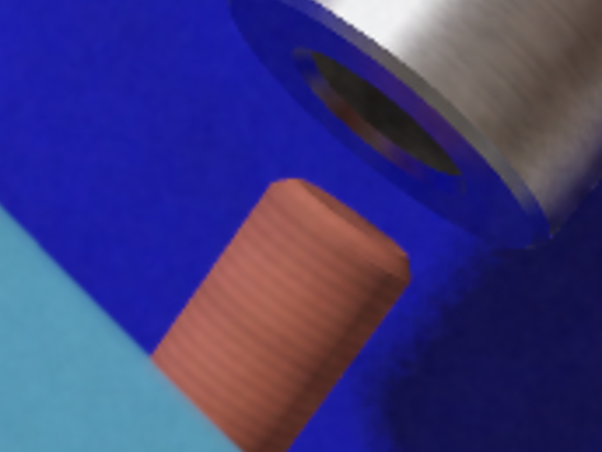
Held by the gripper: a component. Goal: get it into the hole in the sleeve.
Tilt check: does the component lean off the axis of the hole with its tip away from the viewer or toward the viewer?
Toward
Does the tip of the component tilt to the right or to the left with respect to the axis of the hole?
Left
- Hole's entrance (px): (378, 122)
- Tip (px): (352, 217)
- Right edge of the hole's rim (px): (453, 184)
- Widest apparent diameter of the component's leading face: 136 px
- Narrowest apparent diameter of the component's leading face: 13 px
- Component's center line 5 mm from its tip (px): (268, 334)
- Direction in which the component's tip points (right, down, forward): [0.54, -0.77, -0.34]
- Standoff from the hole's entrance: 3.0 mm
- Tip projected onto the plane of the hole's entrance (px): (407, 150)
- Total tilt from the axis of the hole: 16 deg
